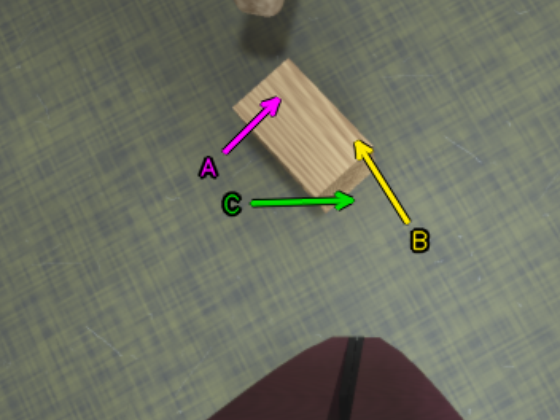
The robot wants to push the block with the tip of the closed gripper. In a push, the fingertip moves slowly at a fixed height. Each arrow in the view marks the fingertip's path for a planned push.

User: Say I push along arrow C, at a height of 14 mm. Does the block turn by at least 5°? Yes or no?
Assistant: Yes
